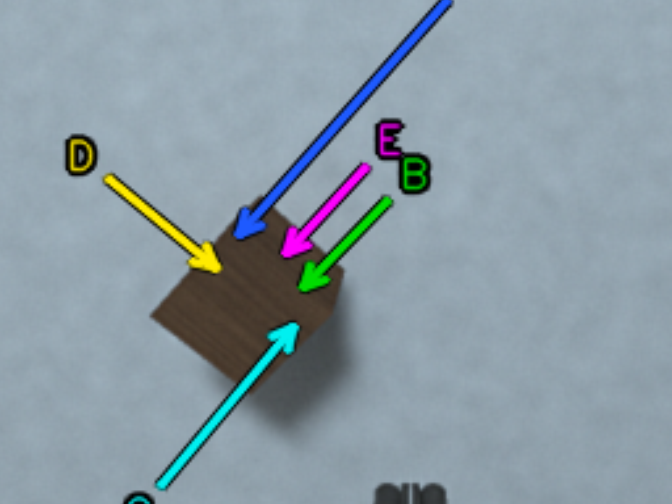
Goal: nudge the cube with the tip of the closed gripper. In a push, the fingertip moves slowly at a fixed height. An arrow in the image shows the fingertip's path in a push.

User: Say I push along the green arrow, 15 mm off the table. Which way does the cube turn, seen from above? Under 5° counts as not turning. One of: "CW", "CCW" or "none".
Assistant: CW
